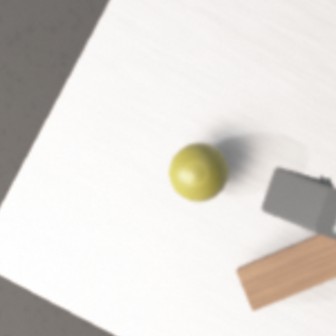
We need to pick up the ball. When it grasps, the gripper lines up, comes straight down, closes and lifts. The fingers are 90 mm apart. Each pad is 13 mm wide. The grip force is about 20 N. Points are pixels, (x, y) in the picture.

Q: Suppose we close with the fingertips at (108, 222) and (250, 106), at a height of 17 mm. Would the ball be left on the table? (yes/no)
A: no
